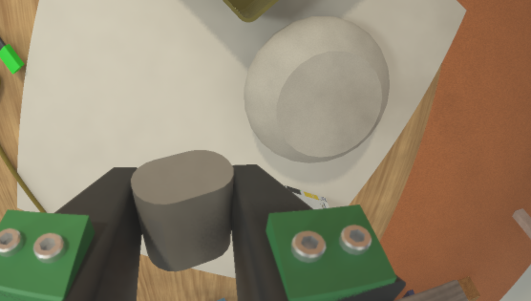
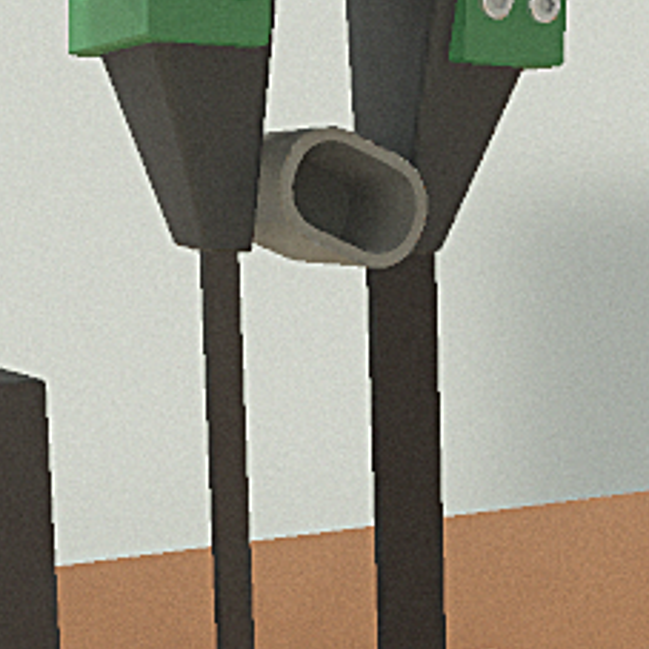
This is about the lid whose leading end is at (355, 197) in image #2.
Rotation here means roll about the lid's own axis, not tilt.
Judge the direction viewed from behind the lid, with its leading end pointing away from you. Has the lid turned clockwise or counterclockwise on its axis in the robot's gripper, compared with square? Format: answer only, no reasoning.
counterclockwise

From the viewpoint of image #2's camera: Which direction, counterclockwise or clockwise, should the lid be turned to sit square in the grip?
counterclockwise
